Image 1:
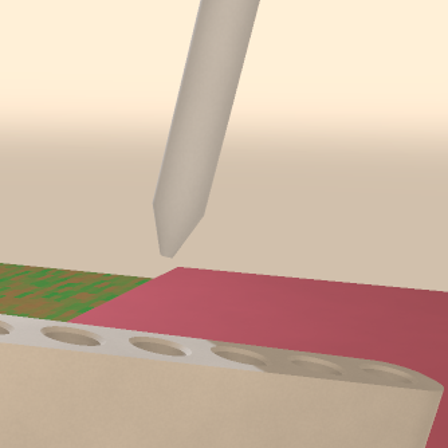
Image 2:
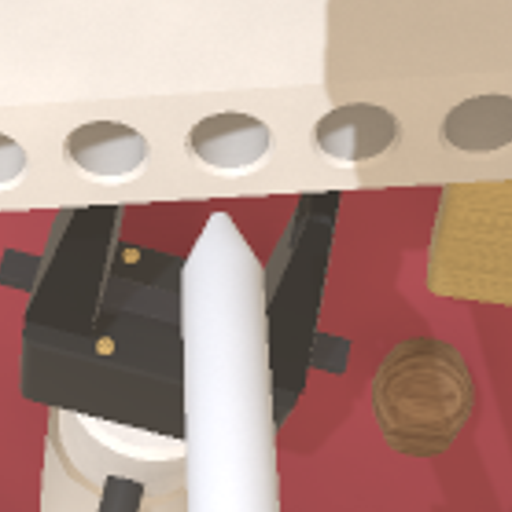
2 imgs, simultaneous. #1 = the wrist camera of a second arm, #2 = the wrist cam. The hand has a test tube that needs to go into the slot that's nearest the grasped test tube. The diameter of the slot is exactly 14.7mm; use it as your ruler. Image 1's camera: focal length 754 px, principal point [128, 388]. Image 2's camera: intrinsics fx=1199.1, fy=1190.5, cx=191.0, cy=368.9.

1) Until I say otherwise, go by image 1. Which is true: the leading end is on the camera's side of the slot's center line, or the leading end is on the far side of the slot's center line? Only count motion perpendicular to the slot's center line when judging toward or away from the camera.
Far side

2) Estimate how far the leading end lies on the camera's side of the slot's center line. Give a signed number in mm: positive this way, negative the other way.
-4.6

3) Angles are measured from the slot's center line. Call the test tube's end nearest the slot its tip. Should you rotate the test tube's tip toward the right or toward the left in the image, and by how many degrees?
Toward the right, 3°

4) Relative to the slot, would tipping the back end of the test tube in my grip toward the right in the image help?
No
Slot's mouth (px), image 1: [160, 346]
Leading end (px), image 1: [166, 256]
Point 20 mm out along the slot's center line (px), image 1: [175, 271]
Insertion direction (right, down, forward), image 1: [-0.18, 0.94, 0.30]
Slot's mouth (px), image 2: [230, 145]
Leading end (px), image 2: [219, 218]
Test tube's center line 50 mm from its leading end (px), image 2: [231, 472]
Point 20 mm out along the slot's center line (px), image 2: [230, 225]
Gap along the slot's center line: 22.8 mm
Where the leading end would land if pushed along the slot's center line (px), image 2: [220, 125]
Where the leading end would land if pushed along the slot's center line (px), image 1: [149, 339]

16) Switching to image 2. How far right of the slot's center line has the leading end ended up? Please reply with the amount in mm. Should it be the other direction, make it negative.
-1.9

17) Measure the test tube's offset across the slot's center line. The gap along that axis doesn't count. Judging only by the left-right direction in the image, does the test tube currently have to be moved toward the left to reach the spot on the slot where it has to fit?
No
